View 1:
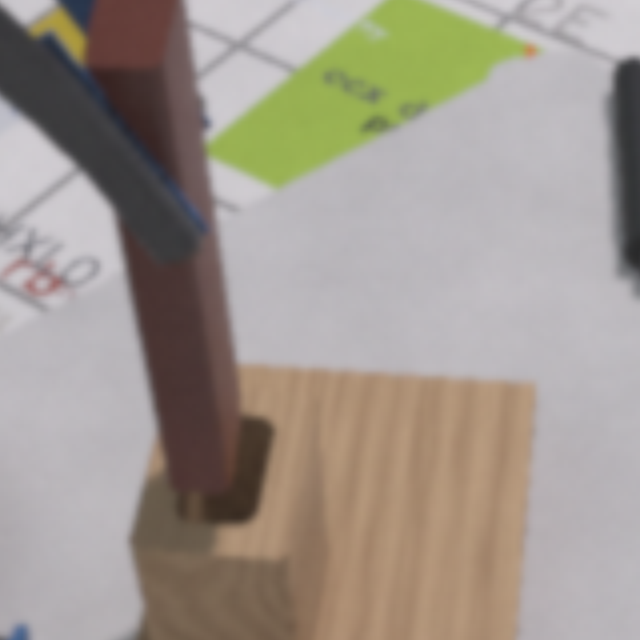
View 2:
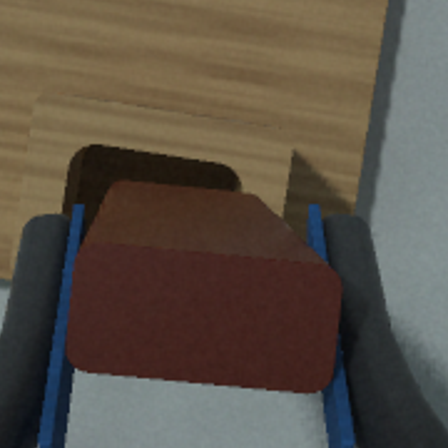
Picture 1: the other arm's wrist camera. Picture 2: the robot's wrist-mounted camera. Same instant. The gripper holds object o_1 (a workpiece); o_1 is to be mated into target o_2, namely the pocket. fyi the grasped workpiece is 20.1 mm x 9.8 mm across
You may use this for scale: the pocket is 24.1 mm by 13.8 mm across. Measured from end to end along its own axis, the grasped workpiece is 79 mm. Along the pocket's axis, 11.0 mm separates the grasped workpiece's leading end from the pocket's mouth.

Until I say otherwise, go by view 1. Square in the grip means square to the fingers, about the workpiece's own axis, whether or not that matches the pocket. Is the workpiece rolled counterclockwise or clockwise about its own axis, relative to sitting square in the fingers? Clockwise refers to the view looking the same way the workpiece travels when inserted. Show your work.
Across its tip, its midline runs from (174, 442) to (237, 444)
Square in the fingers, that would run from (174, 444) to (237, 441)
So it's rolled about 6° clockwise
=> Clockwise

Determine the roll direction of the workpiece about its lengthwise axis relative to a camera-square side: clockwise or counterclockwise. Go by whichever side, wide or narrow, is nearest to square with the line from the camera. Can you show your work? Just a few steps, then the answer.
Across its tip, its midline runs from (174, 442) to (237, 444)
Square to the camera, that would run from (174, 448) to (237, 438)
So it's rolled about 14° clockwise
=> Clockwise

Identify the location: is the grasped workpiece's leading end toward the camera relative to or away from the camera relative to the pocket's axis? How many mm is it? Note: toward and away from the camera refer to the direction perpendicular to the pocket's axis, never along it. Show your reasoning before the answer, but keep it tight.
Tip at (206, 443), pocket at (225, 468)
Gap along the axis ≈ 11.0 mm
Pushed straight in, it lands at (213, 488)
Its miss has a component of 18.7 px toward the camera
Scale that way ≈ 4.64 px/mm
Offset = 18.7 / 4.64 = 4.0 mm
=> Toward, 4.0 mm

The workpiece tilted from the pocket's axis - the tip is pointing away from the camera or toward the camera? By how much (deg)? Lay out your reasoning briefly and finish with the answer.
Tip at (206, 443)
50 mm back along its center line: (164, 198)
If it were straight, that would be at (166, 192)
The difference has a component of 5.2 px toward the camera
At about 4.88 px/mm, that's 5.2 / 4.88 = 1.1 mm
Its tail end leans asin(1.1 / 50) = 1° that way, so its tip points away from the camera
=> Away, 1°

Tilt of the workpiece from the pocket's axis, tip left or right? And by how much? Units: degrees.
0°

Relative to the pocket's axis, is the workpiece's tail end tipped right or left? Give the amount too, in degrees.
0°

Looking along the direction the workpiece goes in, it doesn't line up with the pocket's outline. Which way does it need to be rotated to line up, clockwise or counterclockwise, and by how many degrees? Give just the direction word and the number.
clockwise 3

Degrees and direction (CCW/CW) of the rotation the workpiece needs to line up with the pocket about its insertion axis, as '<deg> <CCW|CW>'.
3 CW
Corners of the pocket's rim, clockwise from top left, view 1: (197, 411), (278, 416), (256, 528), (170, 521)
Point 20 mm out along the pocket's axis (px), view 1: (213, 382)
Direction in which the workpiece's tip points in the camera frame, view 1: [0.00, 0.60, 0.80]
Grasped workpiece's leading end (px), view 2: (183, 224)
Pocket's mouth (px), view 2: (151, 203)
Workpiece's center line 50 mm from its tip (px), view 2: (193, 271)
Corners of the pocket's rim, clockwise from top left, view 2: (72, 140), (246, 167), (230, 266), (57, 239)
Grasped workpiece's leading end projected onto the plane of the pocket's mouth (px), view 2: (183, 217)

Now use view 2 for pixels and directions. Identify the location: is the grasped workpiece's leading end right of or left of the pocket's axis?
Right

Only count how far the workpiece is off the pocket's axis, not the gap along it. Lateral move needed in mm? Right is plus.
-4.3 mm
